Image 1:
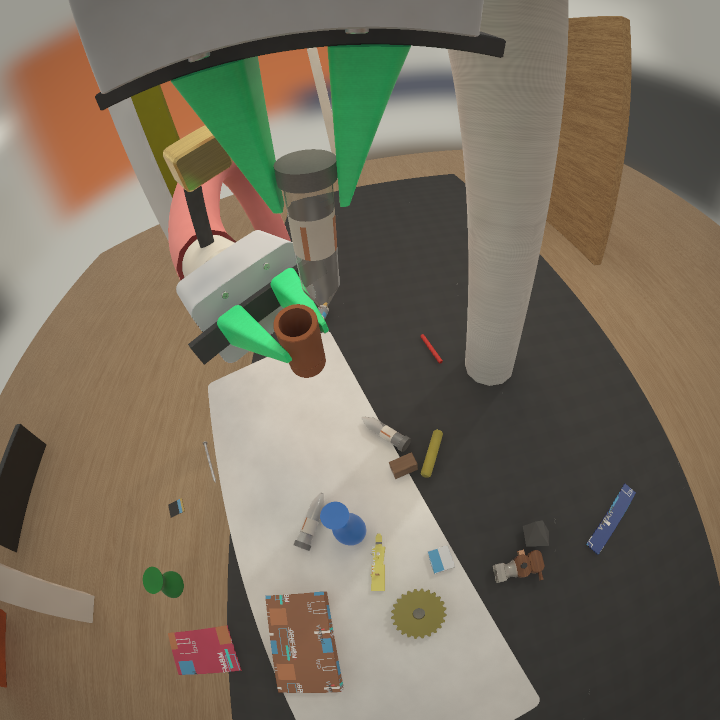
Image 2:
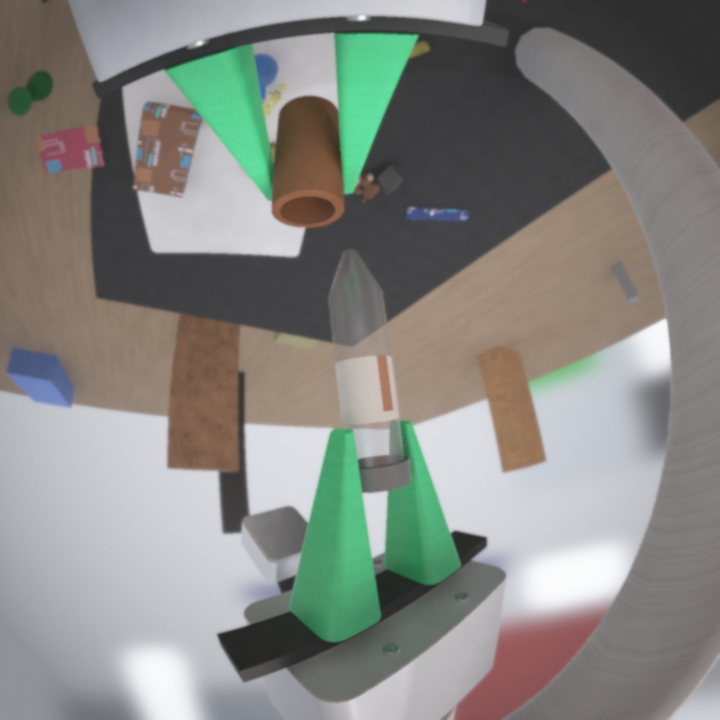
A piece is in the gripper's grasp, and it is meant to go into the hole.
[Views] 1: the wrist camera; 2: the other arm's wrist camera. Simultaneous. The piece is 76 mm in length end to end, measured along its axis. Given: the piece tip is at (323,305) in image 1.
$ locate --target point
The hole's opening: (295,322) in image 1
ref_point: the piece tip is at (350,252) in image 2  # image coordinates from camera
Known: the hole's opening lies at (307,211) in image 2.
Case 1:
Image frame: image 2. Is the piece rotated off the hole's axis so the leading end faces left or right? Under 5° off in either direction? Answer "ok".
ok

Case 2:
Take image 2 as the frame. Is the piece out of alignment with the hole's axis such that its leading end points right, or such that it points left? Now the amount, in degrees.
3° left

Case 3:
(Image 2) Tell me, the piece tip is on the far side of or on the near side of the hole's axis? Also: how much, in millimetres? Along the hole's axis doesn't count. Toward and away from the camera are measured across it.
8.9 mm to the far side

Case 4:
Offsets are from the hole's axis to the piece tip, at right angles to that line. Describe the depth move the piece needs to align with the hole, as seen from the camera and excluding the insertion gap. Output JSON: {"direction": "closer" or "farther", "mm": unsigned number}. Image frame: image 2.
{"direction": "closer", "mm": 8.9}

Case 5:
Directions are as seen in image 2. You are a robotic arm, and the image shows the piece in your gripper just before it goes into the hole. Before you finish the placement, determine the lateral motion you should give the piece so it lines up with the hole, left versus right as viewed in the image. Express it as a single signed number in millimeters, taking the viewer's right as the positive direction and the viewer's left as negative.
-13.6 mm

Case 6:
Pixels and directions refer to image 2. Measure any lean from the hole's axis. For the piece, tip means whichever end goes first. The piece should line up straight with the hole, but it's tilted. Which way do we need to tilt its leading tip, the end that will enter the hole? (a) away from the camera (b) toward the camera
b

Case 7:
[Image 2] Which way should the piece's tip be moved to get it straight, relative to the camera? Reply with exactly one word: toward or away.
toward

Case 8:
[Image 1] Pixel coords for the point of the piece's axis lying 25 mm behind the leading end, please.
(318,268)

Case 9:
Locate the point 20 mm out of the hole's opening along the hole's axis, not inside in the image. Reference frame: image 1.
(288,299)

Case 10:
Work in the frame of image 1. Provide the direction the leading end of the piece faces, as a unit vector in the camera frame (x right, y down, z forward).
[0.00, 0.51, 0.86]

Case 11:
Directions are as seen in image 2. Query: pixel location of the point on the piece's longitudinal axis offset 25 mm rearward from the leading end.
(358,322)

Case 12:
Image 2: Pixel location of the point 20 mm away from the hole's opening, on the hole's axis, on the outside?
(308,266)

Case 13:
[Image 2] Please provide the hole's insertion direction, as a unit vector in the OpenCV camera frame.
[-0.07, -0.99, 0.08]

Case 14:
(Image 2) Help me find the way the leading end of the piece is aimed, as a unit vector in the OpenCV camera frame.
[-0.12, -0.98, 0.14]

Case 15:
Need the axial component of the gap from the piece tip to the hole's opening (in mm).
11.9

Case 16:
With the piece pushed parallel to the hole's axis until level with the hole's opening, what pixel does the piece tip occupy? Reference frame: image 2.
(348,222)

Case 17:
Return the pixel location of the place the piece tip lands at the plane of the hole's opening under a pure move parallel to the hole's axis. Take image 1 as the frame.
(325,318)

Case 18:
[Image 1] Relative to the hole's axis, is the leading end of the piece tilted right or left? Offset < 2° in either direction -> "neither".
neither
